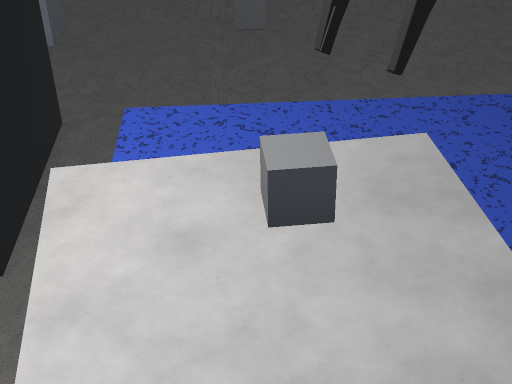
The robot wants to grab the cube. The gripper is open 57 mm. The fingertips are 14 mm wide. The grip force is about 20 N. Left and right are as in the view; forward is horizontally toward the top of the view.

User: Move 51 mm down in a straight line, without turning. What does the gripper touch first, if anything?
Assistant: Nothing
